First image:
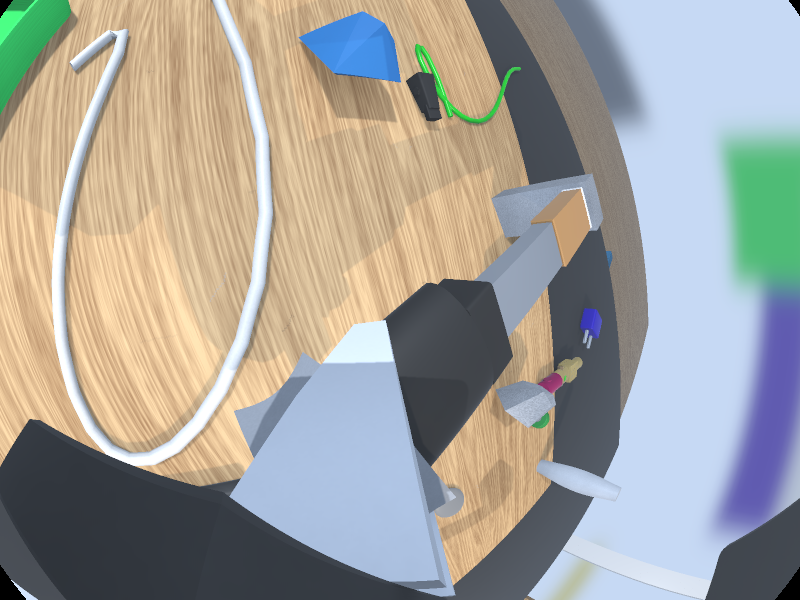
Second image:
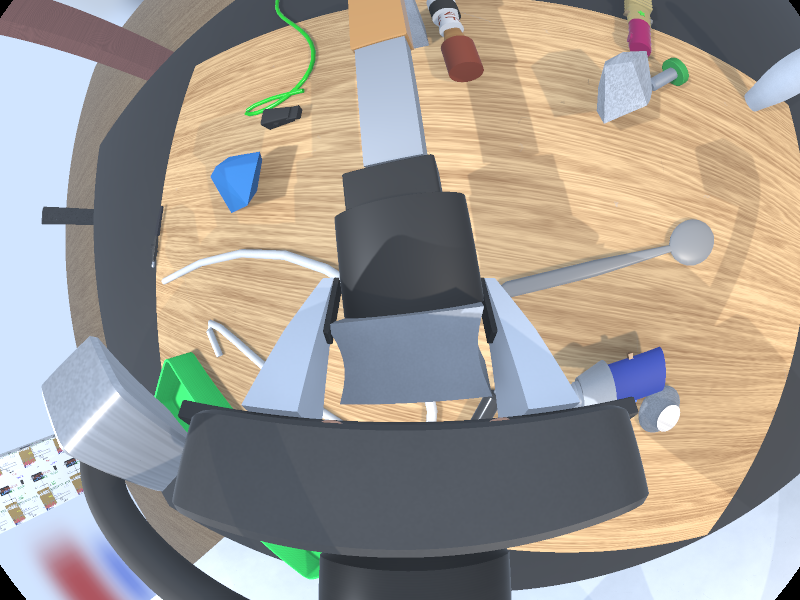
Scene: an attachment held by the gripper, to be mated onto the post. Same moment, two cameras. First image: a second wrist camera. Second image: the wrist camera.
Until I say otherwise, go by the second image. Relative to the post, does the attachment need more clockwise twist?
No.
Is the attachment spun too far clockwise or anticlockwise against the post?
clockwise
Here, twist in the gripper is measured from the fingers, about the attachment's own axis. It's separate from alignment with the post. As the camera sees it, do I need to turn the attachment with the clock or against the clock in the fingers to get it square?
with
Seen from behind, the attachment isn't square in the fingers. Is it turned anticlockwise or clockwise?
anticlockwise
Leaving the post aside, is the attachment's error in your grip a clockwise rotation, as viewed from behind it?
No
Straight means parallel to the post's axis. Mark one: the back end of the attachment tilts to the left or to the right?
right
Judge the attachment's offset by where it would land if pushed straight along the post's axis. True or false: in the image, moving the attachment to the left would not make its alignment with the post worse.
False
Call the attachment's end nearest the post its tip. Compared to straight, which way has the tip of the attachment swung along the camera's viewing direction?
Away from the camera
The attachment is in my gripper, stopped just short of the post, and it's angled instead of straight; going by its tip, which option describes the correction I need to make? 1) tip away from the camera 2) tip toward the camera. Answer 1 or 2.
2
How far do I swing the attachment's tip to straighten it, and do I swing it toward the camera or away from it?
3°, toward the camera
